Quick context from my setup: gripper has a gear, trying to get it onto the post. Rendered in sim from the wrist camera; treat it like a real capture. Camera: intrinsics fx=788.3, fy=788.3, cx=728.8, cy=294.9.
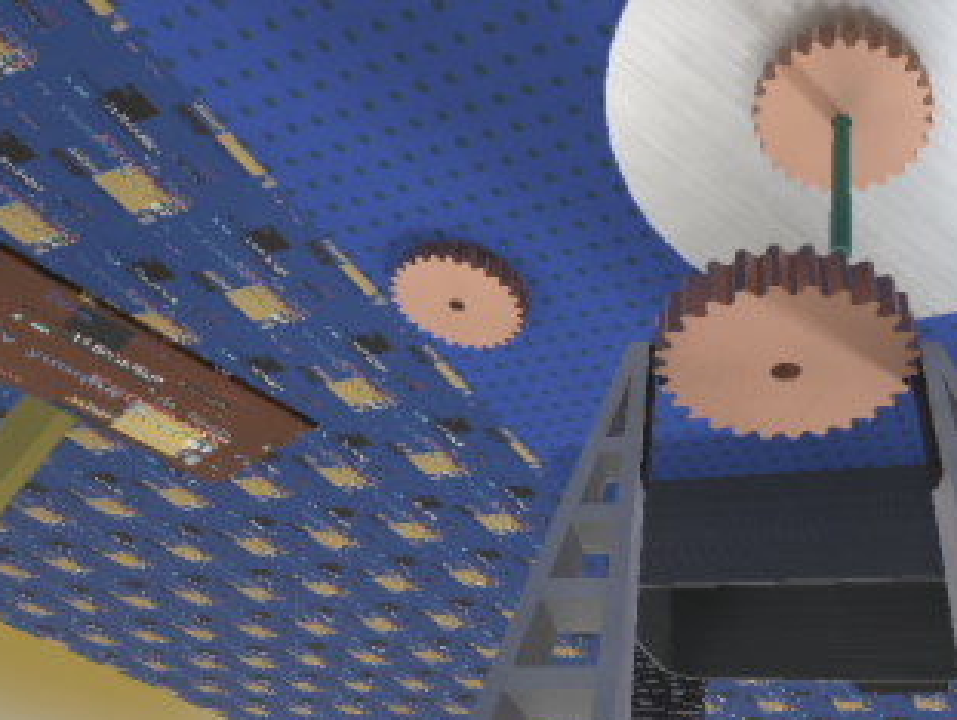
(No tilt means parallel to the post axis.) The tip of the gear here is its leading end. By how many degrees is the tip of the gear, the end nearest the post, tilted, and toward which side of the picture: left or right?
6° to the left
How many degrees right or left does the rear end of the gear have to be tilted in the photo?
6° left.
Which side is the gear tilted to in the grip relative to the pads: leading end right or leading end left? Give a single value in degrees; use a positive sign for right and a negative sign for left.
0
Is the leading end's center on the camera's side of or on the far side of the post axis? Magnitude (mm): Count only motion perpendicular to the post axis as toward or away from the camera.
Camera's side, 7 mm
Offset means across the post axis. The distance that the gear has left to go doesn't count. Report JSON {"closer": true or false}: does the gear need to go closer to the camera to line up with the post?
{"closer": false}
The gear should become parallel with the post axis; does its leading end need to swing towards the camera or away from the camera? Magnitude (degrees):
Away, 4°
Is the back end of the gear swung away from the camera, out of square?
Yes
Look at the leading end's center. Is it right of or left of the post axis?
Left
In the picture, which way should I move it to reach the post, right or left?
right
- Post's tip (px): (840, 254)
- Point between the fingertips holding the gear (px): (783, 351)
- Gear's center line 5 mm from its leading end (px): (784, 353)
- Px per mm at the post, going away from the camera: 3.3
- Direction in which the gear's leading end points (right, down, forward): [0.00, -0.76, 0.65]
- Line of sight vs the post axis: 43°
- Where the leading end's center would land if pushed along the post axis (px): (791, 228)
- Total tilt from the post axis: 7°
